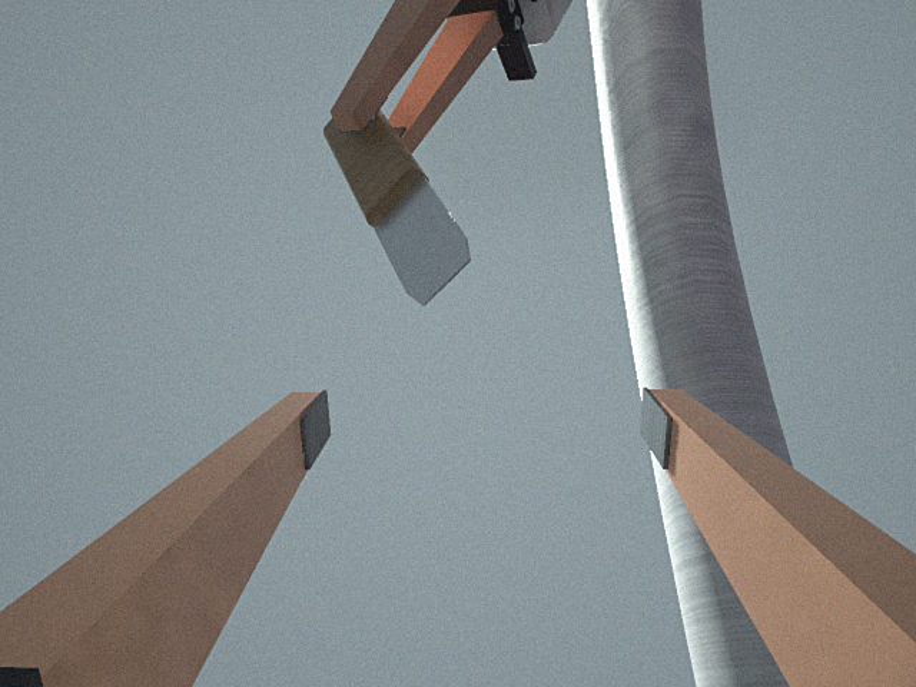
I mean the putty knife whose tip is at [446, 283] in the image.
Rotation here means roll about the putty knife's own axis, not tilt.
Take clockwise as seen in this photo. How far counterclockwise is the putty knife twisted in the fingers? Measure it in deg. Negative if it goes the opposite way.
16
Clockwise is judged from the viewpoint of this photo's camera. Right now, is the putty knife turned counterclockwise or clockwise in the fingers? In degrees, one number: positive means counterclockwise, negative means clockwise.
16
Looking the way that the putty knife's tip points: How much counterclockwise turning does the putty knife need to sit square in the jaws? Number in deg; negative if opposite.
16
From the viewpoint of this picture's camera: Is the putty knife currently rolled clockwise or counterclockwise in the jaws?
Counterclockwise
